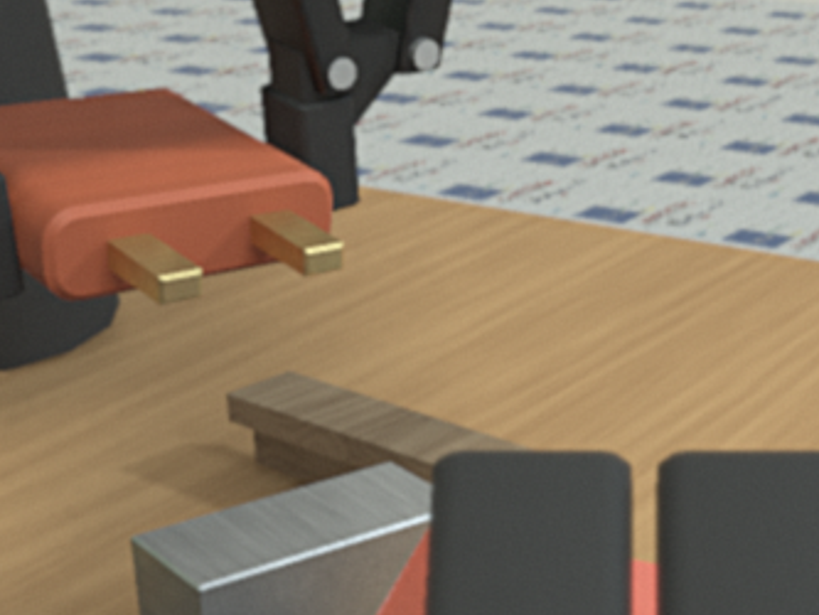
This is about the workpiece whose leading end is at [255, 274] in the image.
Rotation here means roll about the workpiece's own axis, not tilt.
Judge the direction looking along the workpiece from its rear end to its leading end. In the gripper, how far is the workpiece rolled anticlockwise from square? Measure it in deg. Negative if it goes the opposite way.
5
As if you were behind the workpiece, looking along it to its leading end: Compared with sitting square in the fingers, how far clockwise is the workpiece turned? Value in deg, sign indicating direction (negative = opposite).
-5
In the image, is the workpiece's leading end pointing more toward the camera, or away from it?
toward
